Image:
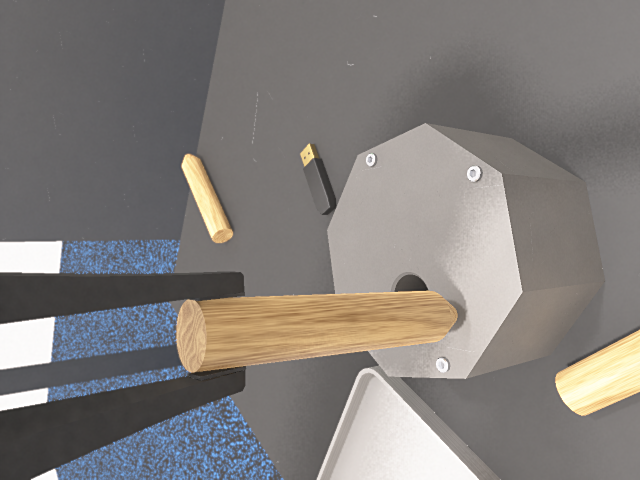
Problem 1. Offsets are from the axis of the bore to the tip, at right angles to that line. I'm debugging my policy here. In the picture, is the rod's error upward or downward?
Downward

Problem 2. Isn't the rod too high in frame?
No

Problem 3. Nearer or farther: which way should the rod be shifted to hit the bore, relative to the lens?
Farther

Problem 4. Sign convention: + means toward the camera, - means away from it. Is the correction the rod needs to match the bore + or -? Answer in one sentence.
The correction is -.

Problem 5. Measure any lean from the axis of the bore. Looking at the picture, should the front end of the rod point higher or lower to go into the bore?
higher
